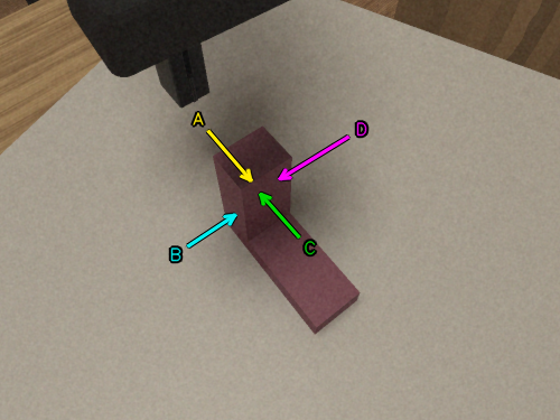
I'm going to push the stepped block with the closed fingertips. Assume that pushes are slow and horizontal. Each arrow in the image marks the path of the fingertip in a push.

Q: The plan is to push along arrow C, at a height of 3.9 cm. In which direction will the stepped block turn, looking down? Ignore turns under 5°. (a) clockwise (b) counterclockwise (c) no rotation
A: c
